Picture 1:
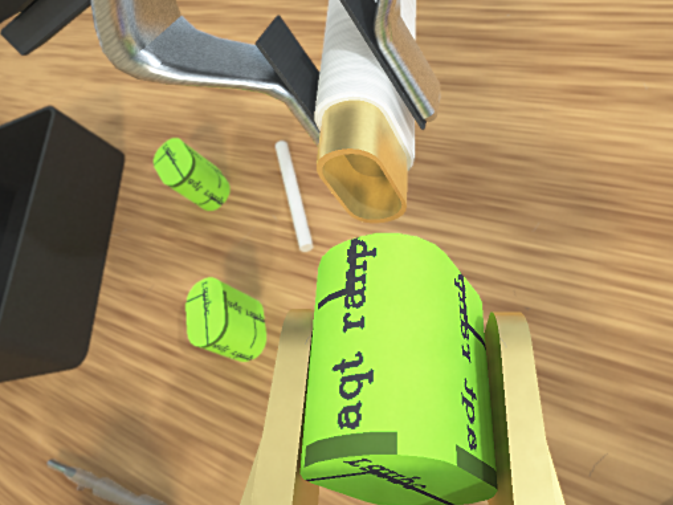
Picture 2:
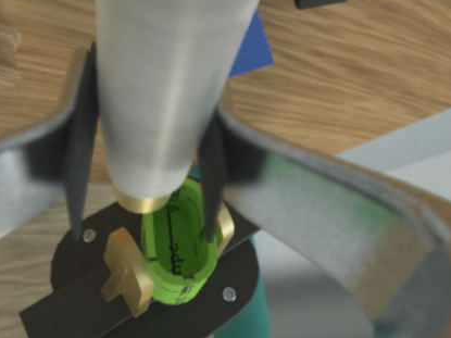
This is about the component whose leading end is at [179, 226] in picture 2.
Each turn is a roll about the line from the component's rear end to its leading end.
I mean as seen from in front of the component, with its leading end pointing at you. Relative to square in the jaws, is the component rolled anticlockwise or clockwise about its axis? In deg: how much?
clockwise, 27°
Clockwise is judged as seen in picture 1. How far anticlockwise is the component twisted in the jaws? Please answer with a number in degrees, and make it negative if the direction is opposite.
27
